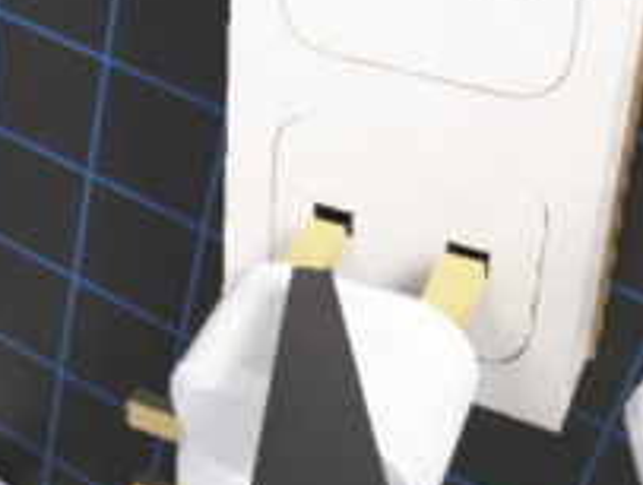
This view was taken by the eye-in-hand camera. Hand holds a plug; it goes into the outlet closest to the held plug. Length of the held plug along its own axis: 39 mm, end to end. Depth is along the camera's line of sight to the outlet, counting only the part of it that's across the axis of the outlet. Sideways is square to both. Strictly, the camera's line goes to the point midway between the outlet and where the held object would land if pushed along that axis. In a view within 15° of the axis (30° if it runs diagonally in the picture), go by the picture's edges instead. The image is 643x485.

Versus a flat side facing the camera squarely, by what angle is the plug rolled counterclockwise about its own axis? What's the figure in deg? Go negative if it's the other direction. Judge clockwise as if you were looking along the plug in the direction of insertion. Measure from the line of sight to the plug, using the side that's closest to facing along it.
20.7
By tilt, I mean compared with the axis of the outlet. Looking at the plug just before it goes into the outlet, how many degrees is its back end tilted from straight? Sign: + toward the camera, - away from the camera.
-11.4°
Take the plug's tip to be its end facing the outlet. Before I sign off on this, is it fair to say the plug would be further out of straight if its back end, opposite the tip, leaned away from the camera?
Yes
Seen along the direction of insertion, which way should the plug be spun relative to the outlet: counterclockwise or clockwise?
It should be spun clockwise.
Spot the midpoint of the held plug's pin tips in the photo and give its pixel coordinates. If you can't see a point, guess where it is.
(394, 246)
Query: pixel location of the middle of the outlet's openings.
(398, 238)
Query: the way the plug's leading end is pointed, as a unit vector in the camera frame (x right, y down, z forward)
[0.42, -0.52, 0.75]
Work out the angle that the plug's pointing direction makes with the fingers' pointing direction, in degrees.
28.0°
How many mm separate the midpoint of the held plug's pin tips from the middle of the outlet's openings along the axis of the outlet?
2.0 mm
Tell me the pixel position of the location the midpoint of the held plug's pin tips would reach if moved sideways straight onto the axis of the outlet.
(393, 245)
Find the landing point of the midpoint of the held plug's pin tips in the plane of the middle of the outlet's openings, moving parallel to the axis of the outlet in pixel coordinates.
(399, 240)
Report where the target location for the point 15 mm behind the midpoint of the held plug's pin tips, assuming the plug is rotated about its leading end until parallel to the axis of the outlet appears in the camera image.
(357, 300)
